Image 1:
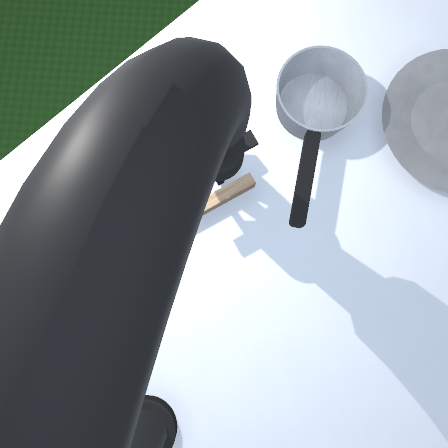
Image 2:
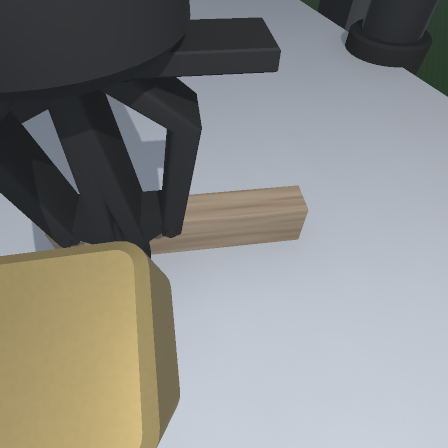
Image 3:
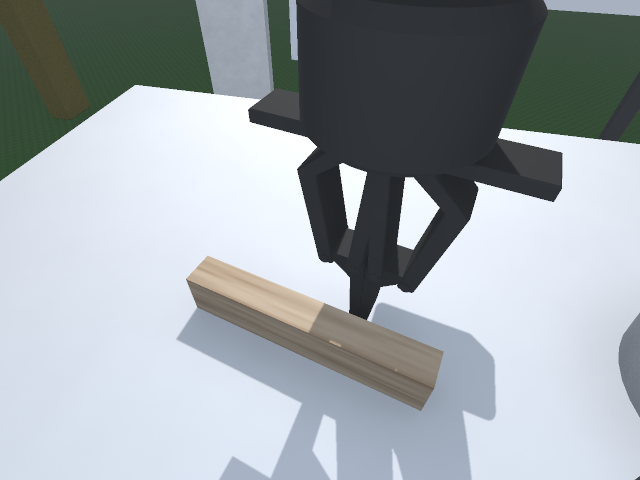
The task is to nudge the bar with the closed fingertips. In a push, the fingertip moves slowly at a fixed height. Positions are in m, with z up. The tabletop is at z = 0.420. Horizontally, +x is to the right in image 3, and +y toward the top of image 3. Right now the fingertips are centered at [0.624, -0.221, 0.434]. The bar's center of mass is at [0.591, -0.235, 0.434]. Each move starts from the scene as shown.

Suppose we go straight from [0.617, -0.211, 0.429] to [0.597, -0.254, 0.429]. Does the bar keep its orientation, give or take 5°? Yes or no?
No

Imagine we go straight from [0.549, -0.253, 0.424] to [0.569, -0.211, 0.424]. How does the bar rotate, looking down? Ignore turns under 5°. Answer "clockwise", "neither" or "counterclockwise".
clockwise

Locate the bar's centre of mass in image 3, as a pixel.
[305, 326]

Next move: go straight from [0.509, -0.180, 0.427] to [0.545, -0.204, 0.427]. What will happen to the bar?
It slides along with almost no turn.

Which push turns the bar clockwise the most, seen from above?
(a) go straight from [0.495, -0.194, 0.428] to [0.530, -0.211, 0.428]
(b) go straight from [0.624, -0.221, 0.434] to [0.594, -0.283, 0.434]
(b)

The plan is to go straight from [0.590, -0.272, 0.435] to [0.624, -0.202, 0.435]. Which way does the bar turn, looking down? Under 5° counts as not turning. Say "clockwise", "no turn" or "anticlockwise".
anticlockwise

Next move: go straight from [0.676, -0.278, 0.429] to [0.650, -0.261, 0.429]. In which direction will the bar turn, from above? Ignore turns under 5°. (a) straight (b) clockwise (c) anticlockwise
a

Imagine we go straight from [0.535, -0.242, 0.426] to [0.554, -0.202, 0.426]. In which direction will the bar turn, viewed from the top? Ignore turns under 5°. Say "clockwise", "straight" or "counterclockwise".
clockwise
